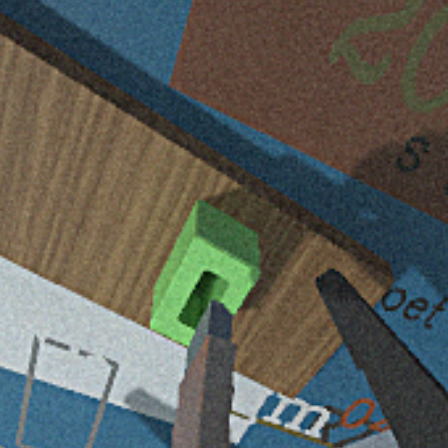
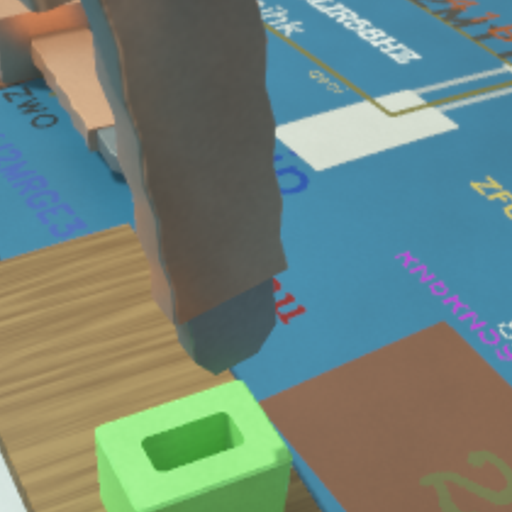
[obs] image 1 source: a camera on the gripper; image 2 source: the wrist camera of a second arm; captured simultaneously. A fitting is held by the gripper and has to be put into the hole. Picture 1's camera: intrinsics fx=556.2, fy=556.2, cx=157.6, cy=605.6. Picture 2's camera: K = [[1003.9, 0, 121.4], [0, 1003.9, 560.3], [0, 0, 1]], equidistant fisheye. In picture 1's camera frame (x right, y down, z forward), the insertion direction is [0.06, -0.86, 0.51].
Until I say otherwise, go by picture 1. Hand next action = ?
Tilt the fitting's back end 3° right and 9° closer to the camera, pivoting on its tip. Roll it 5° clockwise, as seen from its back end. Move the fitting 0.16 cm left and 0.45 cm farther from the camera. Then guide it straight in.
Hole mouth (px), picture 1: [202, 302]
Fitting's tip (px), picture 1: [211, 313]
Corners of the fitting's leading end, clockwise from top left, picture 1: [211, 298], [224, 303], [210, 328], [198, 323]
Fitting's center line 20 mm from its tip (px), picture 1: [202, 407]
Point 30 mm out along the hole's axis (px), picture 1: [198, 410]
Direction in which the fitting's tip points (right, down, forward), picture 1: [0.11, -0.93, 0.36]
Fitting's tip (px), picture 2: [231, 357]
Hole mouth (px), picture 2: [192, 441]
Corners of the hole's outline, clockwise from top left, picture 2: [138, 439], [226, 409], [247, 443], [157, 474]
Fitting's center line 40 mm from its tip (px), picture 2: [180, 43]
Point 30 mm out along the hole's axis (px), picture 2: [198, 233]
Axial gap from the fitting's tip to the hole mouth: 1.10 cm
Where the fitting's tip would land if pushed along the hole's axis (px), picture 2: [227, 424]
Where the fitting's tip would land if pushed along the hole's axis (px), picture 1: [211, 277]

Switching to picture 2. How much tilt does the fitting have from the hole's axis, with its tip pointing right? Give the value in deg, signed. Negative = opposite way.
8

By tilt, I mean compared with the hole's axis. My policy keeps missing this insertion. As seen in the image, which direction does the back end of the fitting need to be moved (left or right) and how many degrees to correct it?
Right, 8 degrees
